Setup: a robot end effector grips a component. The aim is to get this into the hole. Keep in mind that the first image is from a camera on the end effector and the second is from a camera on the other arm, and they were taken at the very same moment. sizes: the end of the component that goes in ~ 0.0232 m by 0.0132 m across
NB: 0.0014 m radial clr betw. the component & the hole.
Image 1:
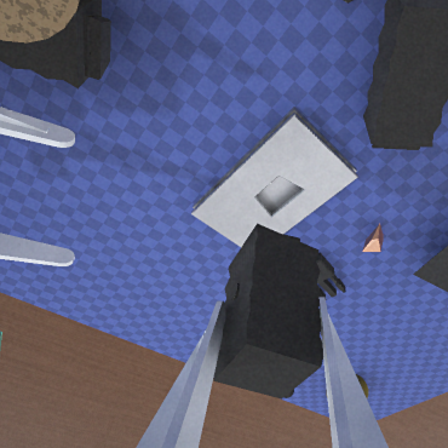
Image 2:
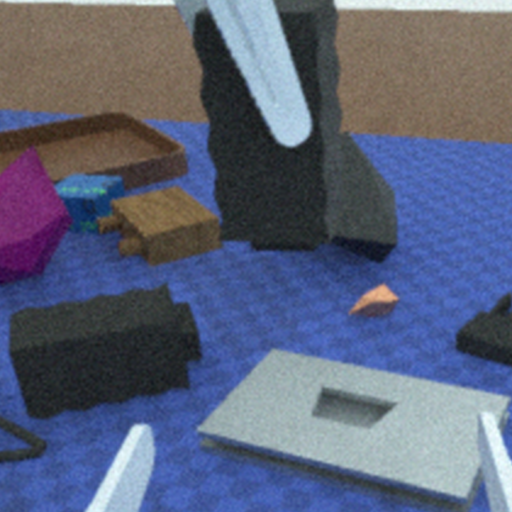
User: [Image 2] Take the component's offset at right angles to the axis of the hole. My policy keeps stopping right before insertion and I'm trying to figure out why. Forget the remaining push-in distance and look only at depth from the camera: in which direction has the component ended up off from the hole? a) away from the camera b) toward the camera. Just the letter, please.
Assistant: b

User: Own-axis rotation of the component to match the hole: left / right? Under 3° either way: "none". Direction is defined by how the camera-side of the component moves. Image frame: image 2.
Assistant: Left

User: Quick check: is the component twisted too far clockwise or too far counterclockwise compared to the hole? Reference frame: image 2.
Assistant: counterclockwise
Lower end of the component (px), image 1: (273, 248)
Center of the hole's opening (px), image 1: (277, 195)
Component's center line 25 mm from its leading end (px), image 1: (270, 293)
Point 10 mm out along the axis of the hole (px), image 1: (276, 206)
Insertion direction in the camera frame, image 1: [0.00, -0.72, 0.69]
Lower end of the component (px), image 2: (287, 241)
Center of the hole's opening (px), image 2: (349, 407)
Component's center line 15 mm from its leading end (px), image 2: (283, 187)
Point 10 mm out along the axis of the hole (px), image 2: (348, 380)
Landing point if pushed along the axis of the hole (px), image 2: (303, 419)
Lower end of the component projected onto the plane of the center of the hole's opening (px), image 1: (276, 171)

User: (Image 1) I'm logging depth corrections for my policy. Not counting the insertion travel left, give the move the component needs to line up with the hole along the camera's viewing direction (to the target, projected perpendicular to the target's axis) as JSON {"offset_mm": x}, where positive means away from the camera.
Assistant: {"offset_mm": 15.6}
